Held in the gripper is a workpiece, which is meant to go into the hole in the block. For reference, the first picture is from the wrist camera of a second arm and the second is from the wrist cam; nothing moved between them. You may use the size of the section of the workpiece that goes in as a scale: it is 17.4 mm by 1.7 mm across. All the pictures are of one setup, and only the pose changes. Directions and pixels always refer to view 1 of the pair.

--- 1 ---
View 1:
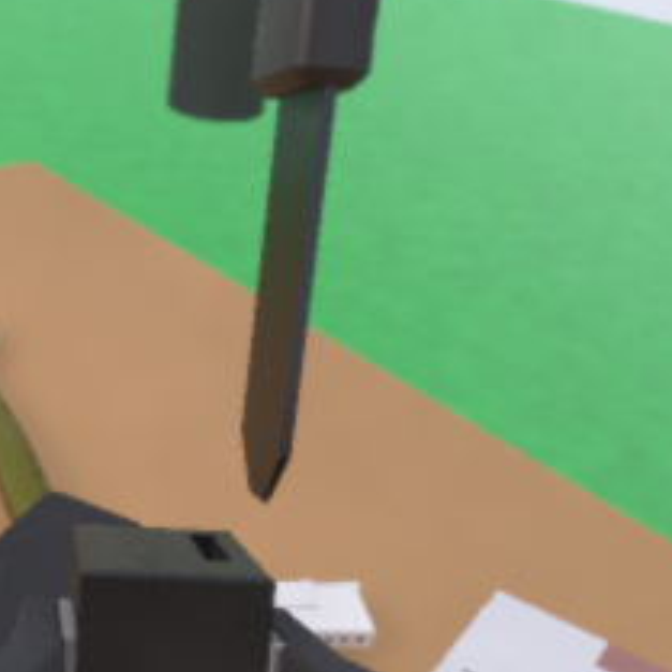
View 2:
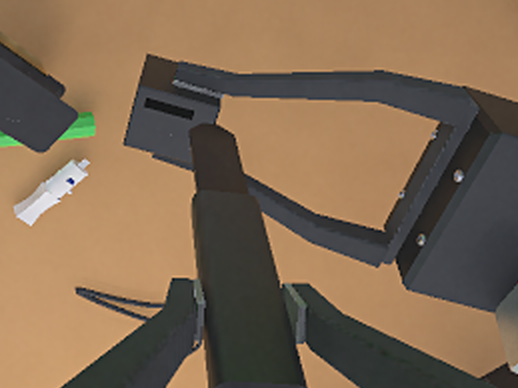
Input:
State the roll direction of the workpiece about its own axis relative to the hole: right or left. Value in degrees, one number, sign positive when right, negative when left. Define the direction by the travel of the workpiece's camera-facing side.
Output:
6.6

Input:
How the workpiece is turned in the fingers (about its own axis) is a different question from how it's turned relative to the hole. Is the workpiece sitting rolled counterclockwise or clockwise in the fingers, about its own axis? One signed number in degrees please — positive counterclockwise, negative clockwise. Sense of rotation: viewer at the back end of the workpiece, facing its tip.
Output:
-5.4
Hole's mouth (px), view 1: (209, 546)

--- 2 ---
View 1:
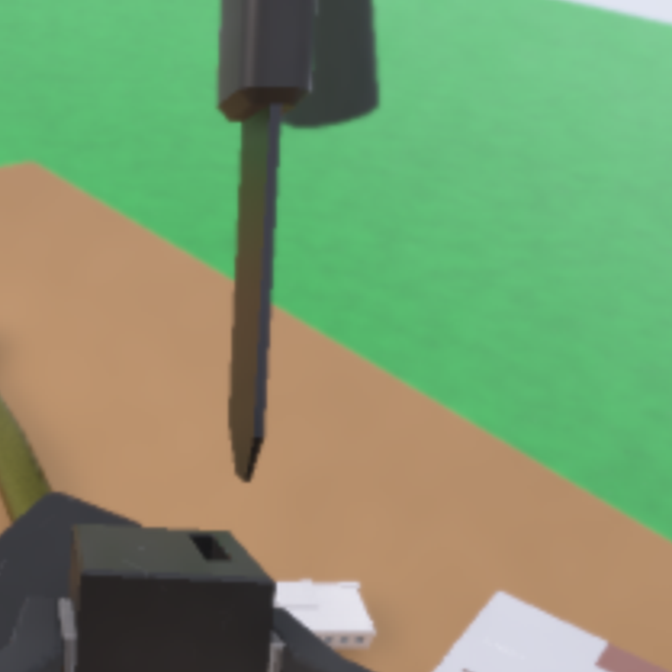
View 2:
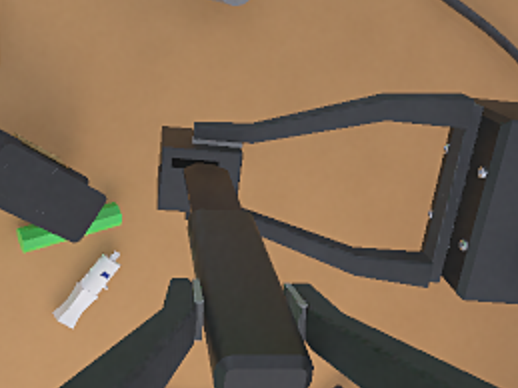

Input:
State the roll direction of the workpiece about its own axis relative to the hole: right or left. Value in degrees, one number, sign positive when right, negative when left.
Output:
2.1

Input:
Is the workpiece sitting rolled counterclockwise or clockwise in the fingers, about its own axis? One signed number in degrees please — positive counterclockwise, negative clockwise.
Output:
-0.1
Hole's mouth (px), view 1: (209, 546)

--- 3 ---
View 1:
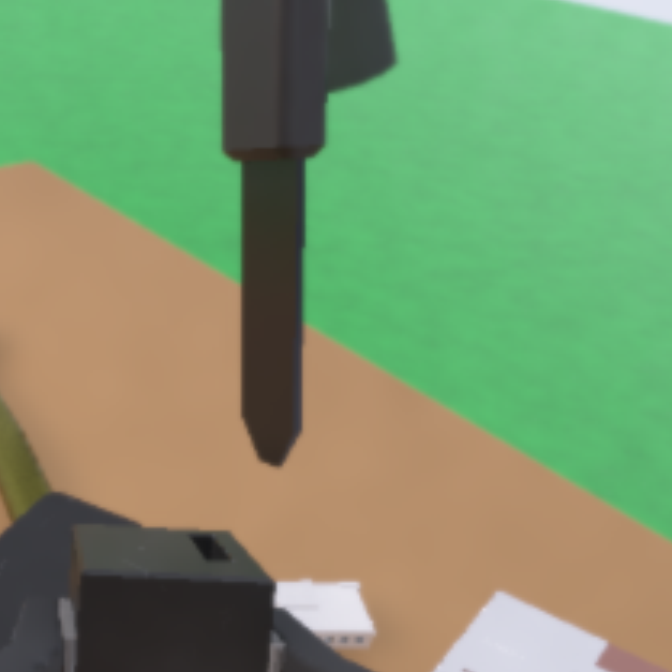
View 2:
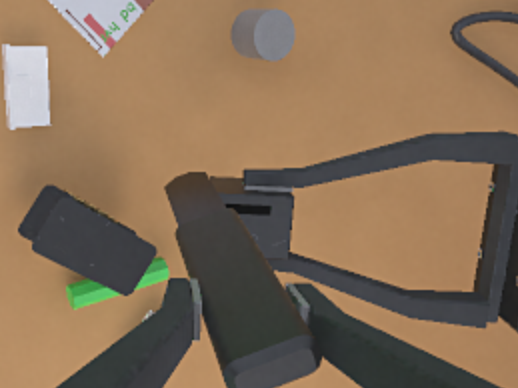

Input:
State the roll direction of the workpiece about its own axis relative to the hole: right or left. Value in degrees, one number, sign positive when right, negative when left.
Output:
21.8

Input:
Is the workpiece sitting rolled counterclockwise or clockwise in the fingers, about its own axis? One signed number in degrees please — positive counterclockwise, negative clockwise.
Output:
21.4
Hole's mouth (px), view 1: (209, 546)

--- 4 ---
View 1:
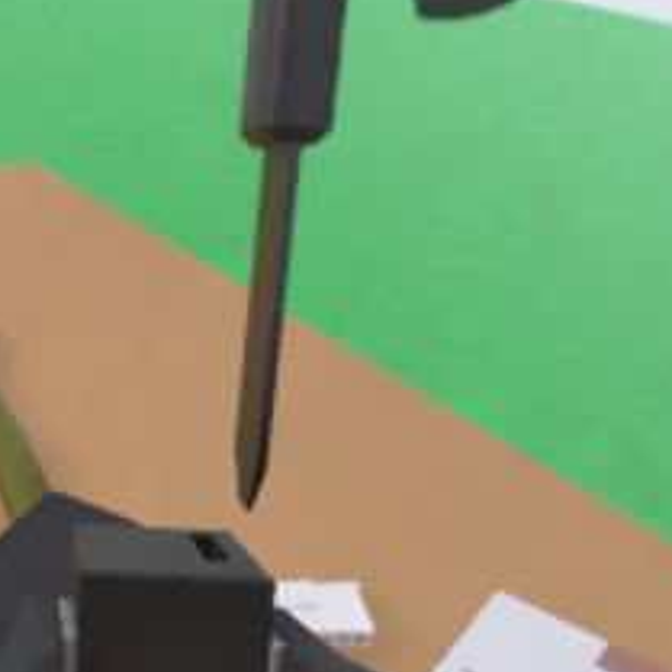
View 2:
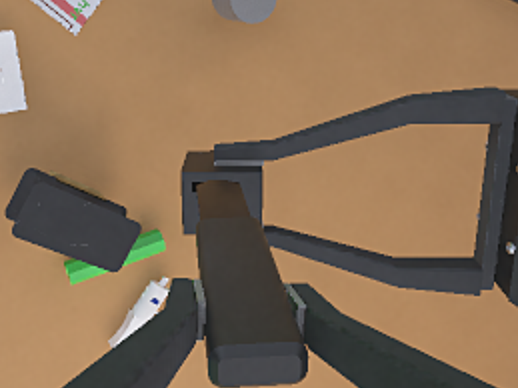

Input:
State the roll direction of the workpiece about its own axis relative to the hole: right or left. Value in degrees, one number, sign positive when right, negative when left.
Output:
0.4

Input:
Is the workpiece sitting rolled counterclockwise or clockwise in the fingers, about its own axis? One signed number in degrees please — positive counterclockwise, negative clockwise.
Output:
5.5
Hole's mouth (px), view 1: (209, 546)

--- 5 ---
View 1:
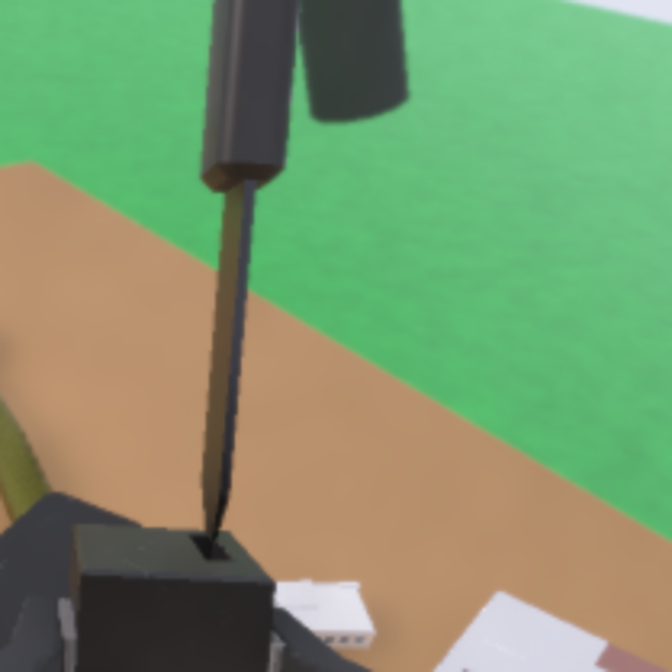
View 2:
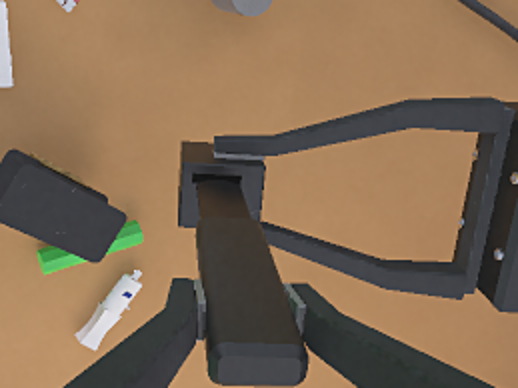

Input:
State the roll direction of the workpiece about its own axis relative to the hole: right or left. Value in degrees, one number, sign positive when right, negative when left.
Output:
0.0

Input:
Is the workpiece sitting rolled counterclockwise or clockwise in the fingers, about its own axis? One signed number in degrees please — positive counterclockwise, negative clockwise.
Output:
0.0
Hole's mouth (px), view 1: (209, 546)

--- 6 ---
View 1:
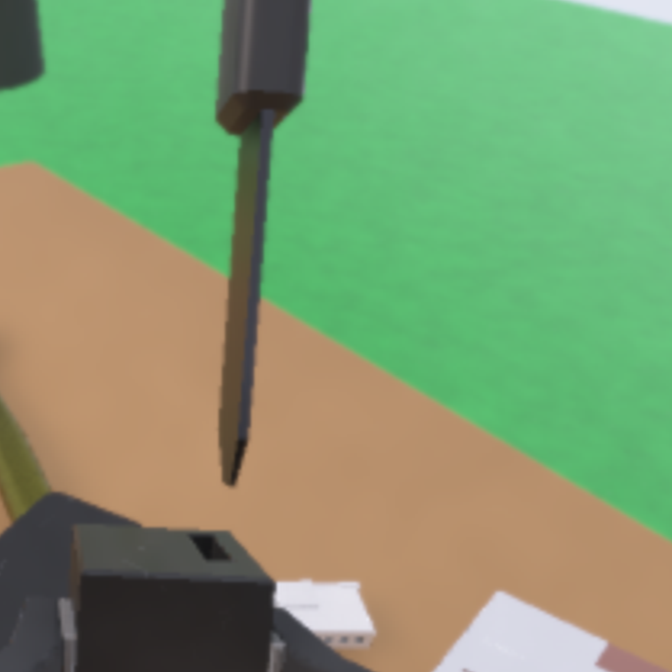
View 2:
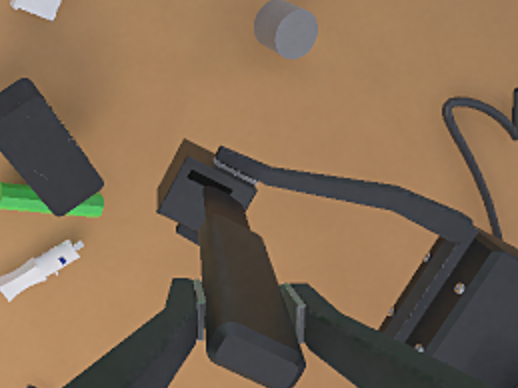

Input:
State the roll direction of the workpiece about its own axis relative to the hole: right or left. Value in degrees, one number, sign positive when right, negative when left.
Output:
-0.4

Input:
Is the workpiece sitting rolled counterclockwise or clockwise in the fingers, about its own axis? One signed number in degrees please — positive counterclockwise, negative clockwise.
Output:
-24.5
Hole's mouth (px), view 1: (209, 546)
